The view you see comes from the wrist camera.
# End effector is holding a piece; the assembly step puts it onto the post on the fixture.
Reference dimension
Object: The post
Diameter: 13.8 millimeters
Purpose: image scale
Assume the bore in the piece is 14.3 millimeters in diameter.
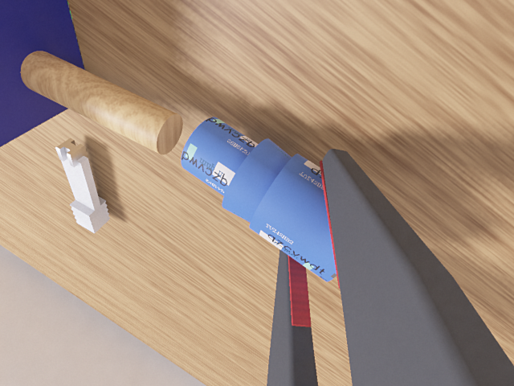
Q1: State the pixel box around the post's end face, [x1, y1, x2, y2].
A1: [156, 114, 182, 154]
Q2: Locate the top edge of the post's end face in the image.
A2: [179, 114]
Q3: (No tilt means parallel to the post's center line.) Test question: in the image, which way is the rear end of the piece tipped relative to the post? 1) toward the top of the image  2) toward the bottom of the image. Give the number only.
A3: 2
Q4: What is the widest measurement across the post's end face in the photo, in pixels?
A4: 44 px
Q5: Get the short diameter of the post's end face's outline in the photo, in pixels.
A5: 21 px
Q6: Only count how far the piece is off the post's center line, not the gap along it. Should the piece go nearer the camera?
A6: Yes
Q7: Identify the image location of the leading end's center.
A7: [200, 143]
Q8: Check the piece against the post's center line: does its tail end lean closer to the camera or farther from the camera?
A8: Closer
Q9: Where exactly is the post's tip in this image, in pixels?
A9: [170, 134]
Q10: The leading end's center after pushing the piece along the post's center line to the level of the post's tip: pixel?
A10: [174, 130]
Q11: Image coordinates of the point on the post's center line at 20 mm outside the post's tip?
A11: [225, 161]
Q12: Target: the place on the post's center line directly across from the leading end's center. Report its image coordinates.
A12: [196, 147]
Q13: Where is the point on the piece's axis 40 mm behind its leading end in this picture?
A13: [308, 214]
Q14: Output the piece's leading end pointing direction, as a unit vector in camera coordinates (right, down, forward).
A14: [-0.82, -0.55, 0.17]
